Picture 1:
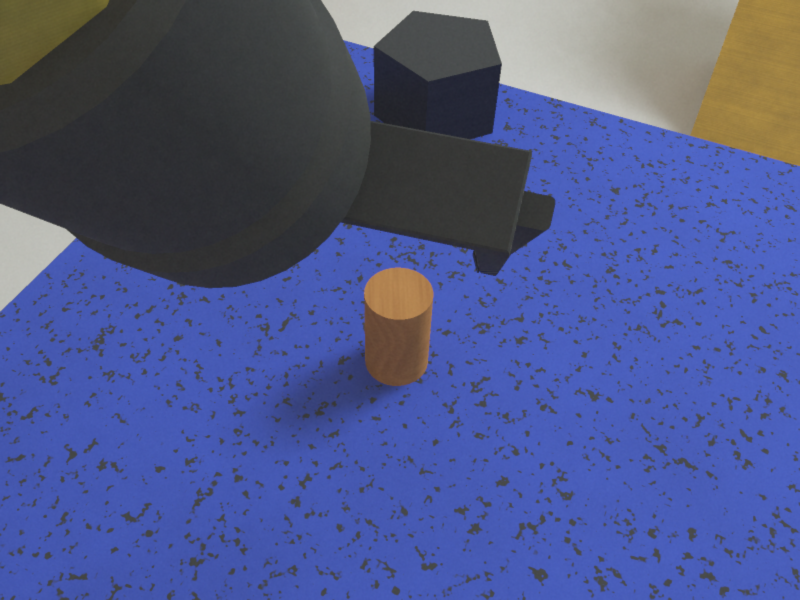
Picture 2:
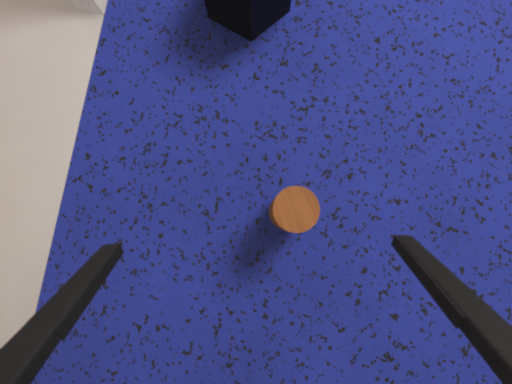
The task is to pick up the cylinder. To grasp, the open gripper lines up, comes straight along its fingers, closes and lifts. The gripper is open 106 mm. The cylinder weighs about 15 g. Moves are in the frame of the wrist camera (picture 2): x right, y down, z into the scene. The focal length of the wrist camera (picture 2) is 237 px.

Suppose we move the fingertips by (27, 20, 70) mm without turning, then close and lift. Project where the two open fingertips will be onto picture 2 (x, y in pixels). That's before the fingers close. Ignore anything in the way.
(219, 252) and (372, 247)

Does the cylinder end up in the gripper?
No.

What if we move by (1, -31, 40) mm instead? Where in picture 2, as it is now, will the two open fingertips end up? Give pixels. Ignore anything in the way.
(164, 175) and (352, 169)

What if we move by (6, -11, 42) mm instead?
(174, 210) and (360, 205)

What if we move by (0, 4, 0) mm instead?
(122, 256) and (392, 248)
